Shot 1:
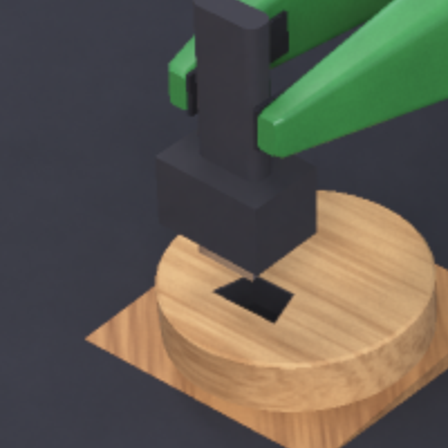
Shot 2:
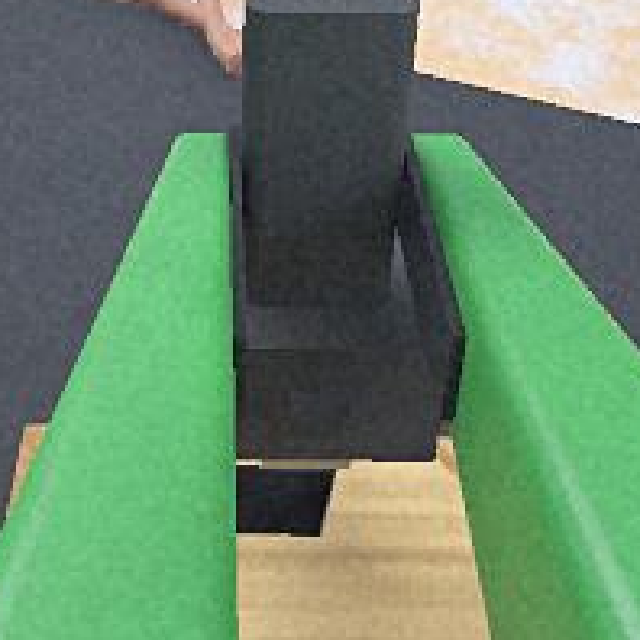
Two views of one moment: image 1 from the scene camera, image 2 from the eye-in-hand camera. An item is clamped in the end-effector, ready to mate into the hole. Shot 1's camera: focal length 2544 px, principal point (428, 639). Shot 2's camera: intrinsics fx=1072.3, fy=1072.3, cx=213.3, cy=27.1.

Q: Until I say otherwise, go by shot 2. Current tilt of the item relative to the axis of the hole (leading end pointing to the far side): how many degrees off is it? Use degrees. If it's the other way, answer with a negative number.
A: 2.1
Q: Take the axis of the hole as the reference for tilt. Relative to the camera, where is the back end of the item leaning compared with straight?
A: Toward the camera
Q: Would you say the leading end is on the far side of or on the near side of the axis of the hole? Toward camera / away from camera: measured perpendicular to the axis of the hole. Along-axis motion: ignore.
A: Far side
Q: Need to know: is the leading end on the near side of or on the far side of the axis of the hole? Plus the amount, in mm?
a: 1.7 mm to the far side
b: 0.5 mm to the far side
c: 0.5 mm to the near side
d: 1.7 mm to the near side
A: a
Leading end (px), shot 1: (238, 258)
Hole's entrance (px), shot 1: (258, 295)
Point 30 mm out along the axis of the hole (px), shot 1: (248, 183)
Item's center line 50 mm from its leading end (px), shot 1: (232, 61)
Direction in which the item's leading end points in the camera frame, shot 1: [-0.03, 0.68, 0.73]
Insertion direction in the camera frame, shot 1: [0.02, 0.68, 0.73]
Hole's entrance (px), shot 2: (269, 499)
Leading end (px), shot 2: (303, 441)
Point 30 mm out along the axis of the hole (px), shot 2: (286, 319)
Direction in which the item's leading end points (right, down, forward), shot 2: [0.00, 0.88, 0.48]
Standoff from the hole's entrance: 9.2 mm
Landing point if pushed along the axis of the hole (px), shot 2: (298, 492)
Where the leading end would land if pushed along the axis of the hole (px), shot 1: (241, 291)
